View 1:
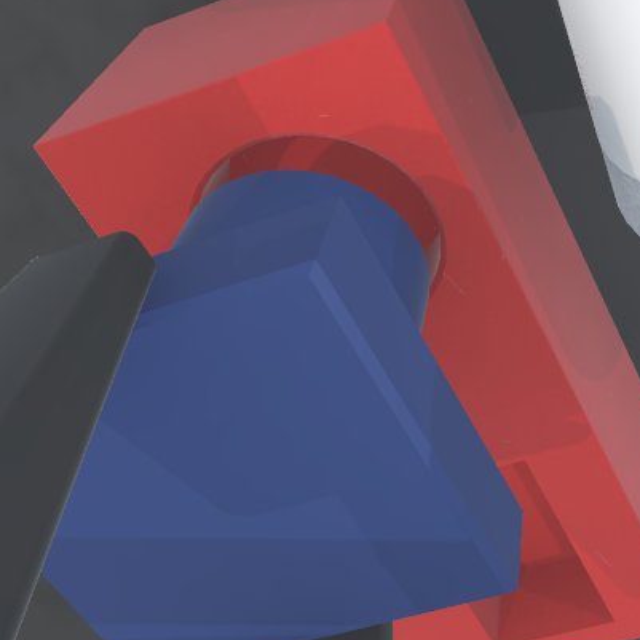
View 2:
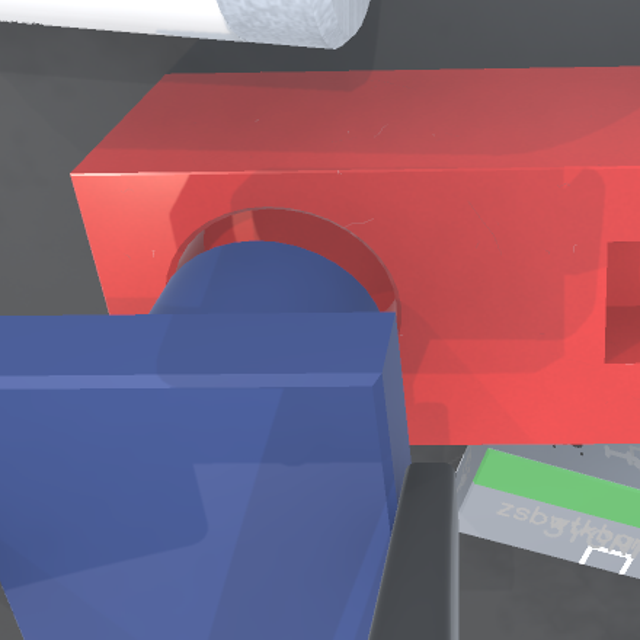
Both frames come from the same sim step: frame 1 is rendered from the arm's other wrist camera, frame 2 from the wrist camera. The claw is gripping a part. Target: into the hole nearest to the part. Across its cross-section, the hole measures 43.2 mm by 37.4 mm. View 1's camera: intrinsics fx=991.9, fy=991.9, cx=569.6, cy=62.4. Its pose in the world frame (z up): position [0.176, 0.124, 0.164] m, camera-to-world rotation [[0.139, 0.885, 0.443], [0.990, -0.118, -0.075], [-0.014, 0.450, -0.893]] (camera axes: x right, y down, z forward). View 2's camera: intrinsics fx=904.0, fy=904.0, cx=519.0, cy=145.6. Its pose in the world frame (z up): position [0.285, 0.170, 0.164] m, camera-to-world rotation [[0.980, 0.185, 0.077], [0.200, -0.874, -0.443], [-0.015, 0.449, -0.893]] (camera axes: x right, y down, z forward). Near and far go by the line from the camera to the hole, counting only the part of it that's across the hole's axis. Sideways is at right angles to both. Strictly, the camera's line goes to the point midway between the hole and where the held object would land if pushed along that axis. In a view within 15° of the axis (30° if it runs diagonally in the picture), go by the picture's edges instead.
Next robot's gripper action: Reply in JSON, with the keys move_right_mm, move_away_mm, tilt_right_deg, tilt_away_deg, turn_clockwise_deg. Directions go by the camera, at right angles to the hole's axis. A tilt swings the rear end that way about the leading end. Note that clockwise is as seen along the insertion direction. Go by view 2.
{"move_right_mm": -0.1, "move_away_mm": -0.2, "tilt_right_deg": 0, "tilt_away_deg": 0, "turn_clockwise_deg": 0}
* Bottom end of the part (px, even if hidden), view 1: [305, 272]
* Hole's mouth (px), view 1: [317, 243]
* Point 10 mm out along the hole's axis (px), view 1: [301, 286]
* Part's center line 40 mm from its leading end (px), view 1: [214, 503]
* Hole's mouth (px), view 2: [284, 308]
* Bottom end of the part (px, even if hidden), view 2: [273, 334]
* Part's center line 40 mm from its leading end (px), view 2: [188, 544]
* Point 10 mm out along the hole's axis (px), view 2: [268, 346]
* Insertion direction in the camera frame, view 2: [0.01, -0.45, 0.89]
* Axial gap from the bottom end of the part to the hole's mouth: 7 mm
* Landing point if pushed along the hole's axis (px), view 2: [284, 309]
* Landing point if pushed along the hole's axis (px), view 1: [316, 244]

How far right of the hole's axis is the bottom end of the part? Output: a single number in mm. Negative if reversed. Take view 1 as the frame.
0
